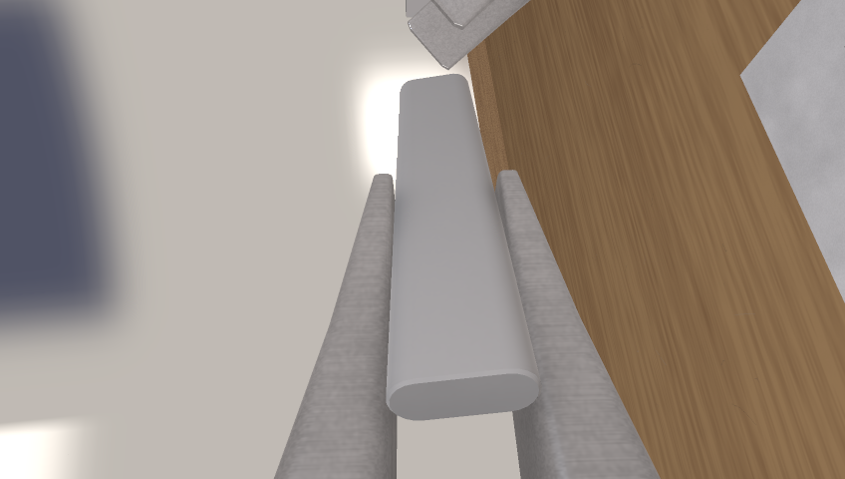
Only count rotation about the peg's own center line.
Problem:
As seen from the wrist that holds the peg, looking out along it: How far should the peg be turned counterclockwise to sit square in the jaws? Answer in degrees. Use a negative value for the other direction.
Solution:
-7
